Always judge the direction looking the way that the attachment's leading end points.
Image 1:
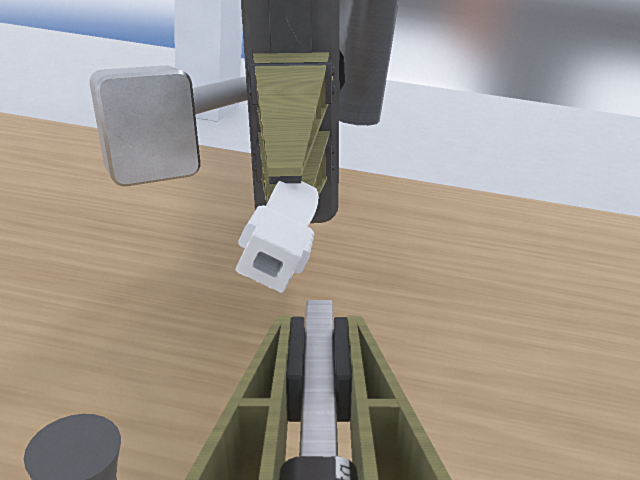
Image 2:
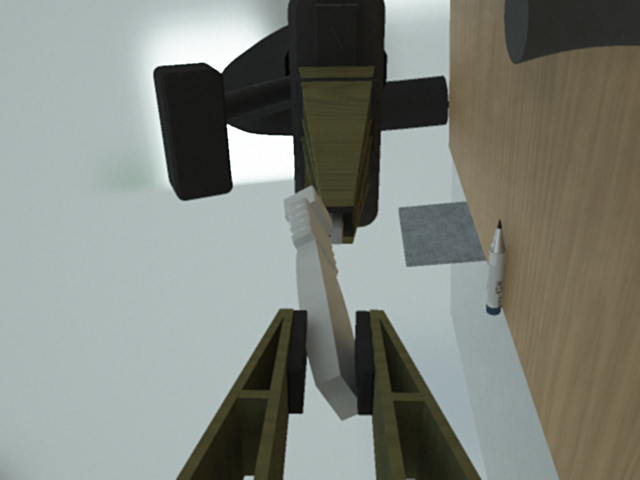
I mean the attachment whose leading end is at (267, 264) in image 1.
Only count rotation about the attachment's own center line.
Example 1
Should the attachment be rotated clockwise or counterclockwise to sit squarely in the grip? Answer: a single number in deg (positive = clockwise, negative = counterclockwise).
26.8
